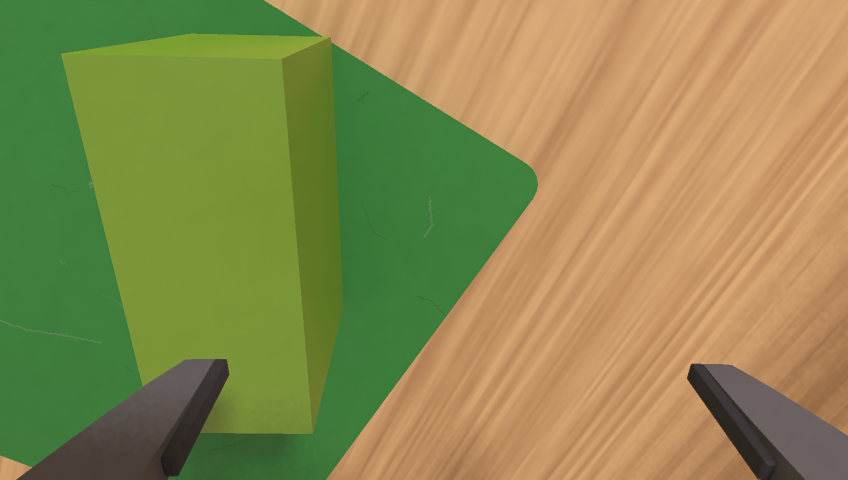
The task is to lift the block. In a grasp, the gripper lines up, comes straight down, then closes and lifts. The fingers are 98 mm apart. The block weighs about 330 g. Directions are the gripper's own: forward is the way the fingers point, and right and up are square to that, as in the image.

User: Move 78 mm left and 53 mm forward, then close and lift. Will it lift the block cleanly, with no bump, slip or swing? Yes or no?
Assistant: Yes

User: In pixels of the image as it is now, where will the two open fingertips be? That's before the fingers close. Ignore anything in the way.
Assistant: (24, 250) and (351, 254)

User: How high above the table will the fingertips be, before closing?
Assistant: 49 mm

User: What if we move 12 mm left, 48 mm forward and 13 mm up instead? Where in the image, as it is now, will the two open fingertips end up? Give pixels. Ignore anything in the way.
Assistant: (235, 222) and (580, 227)

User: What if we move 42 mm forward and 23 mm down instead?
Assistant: (284, 339) and (607, 342)

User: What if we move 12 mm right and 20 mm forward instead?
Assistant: (302, 314) and (696, 319)

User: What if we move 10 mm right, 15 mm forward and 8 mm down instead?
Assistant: (296, 354) and (693, 358)

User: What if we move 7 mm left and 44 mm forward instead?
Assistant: (254, 269) and (594, 273)

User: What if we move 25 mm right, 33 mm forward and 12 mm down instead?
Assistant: (363, 326) and (713, 329)
